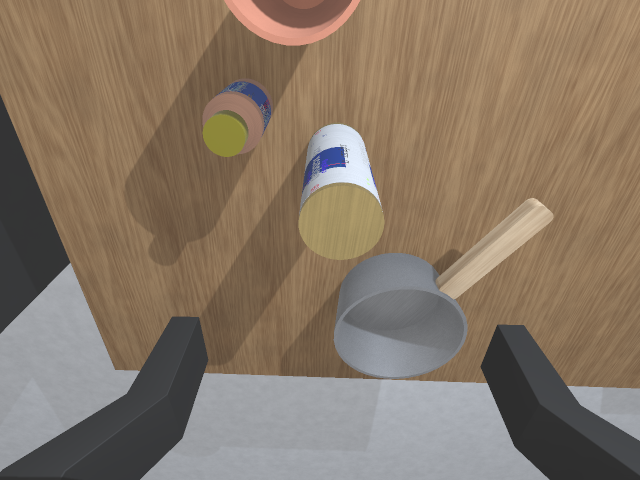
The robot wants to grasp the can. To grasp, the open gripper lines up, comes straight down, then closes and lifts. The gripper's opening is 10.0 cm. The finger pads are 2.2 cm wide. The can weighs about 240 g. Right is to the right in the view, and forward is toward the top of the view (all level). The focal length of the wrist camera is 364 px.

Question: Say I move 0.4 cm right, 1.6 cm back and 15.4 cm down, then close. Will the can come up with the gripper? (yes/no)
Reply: yes

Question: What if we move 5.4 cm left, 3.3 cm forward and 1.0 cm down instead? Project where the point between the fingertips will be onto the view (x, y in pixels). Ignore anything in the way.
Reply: (183, 247)

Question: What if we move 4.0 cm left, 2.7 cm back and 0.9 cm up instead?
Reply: (237, 411)

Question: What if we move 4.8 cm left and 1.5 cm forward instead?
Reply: (203, 310)

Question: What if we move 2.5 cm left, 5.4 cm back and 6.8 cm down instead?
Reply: (295, 315)

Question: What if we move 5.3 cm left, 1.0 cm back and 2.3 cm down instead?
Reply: (215, 315)

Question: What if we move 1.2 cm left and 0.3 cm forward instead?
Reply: (312, 337)

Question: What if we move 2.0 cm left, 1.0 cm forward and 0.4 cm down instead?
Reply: (288, 313)

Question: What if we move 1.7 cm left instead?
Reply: (297, 342)
